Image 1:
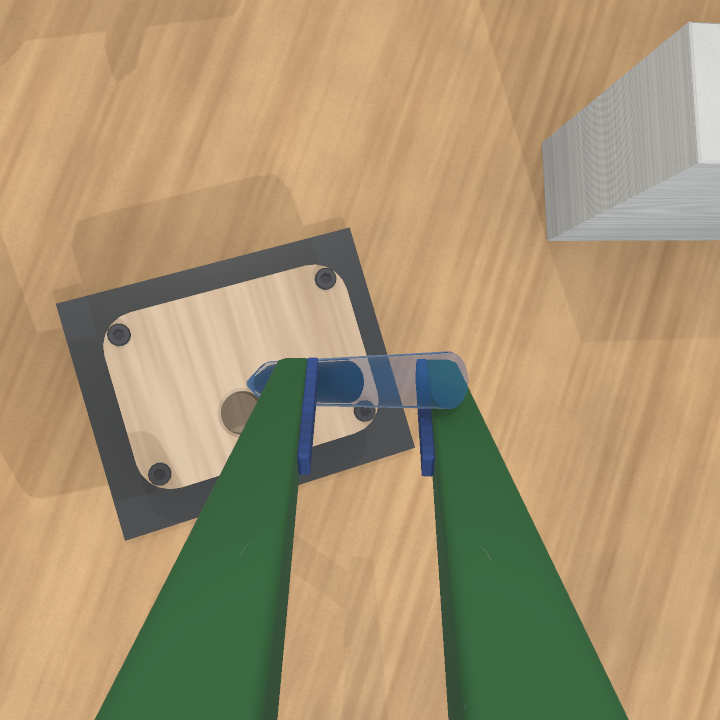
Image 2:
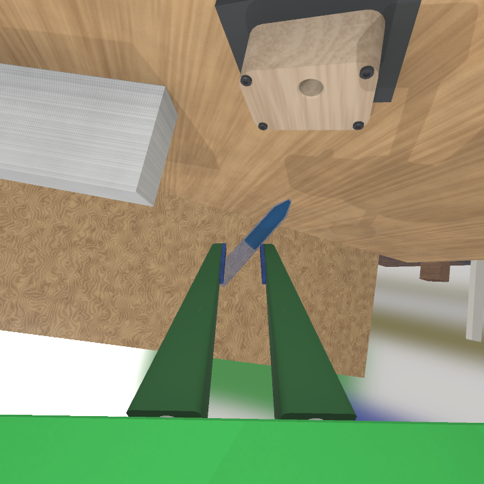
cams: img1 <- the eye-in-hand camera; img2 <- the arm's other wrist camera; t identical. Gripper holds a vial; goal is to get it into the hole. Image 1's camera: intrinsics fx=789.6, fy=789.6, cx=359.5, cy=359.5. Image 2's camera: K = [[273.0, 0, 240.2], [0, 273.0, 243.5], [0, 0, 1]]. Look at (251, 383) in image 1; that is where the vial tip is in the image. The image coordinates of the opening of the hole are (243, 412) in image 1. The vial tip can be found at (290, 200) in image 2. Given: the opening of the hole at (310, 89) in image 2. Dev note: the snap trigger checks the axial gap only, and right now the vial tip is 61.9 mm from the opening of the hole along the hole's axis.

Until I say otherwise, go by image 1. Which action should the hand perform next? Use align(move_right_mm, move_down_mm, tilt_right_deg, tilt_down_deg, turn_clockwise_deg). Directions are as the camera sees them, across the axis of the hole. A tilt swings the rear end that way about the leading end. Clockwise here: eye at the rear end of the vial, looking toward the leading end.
align(0.5, 6.3, -30, -1, 0)
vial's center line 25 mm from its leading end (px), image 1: (323, 382)
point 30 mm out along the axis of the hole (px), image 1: (247, 413)
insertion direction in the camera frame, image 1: [-0.18, 0.06, 0.98]
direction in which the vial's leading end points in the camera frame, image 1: [-0.65, 0.03, 0.76]
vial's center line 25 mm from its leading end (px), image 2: (259, 234)
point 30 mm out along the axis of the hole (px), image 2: (301, 139)
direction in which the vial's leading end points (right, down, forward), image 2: [0.67, -0.73, 0.13]
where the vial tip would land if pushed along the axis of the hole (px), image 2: (308, 97)
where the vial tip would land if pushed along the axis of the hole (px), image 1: (241, 391)
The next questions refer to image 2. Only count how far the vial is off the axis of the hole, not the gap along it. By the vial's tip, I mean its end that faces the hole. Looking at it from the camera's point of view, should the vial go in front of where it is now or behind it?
front
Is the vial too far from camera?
Yes
